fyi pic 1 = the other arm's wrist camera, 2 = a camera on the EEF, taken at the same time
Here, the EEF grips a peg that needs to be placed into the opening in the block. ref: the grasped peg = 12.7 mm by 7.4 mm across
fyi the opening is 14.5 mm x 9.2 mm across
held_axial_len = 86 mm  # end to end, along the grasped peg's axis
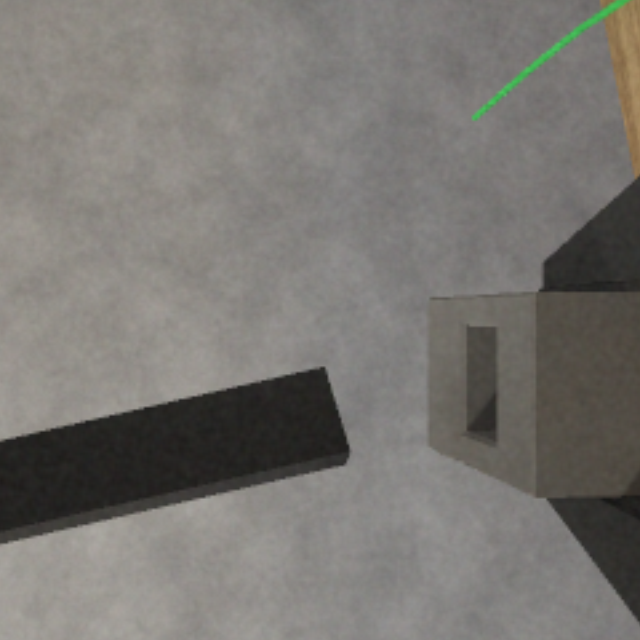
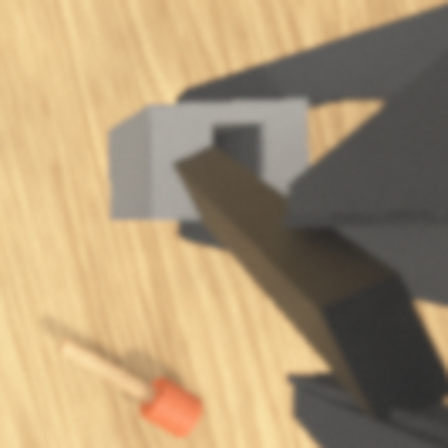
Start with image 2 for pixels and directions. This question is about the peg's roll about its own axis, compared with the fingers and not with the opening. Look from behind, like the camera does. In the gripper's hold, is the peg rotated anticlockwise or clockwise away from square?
It's rotated anticlockwise by 27 degrees.
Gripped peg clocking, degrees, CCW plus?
+27°
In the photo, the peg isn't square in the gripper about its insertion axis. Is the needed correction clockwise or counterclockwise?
Clockwise
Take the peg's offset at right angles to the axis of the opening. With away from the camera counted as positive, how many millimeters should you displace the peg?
11.3 mm
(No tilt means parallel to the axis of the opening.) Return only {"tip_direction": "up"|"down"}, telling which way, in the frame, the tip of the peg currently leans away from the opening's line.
{"tip_direction": "up"}
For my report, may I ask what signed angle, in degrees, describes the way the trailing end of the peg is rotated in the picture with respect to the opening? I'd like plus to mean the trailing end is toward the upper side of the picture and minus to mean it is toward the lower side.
-12°
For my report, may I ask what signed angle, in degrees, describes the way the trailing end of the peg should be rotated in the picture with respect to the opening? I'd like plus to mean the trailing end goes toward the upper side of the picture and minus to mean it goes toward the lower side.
+12°
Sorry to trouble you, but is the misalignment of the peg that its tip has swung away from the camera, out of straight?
Yes
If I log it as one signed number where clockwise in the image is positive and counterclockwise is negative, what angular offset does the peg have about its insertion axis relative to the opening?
-27°
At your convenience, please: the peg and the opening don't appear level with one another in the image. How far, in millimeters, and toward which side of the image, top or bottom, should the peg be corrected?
Toward the top, 3.7 mm
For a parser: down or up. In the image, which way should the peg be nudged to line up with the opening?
up
